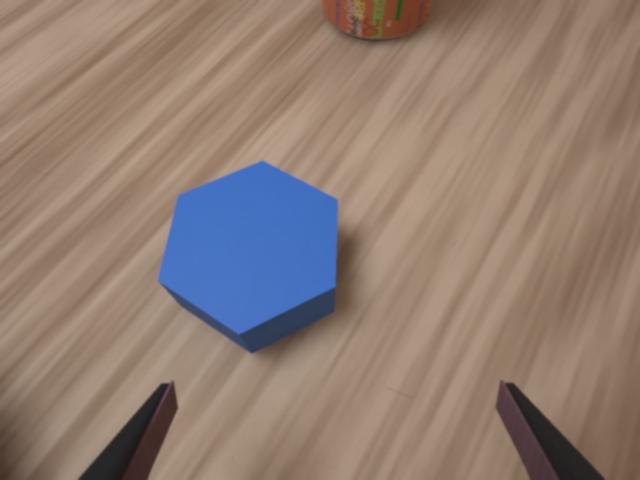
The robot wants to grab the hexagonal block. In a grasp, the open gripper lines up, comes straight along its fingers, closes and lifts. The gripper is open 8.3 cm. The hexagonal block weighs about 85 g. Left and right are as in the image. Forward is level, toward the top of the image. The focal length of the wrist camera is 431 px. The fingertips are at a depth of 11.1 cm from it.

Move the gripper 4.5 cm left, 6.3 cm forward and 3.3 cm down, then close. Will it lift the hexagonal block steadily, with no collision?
No.

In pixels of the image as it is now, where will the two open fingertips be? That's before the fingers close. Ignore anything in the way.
(115, 240) and (324, 239)

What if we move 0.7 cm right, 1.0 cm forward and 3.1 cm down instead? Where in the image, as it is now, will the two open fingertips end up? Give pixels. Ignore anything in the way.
(231, 377) and (481, 376)
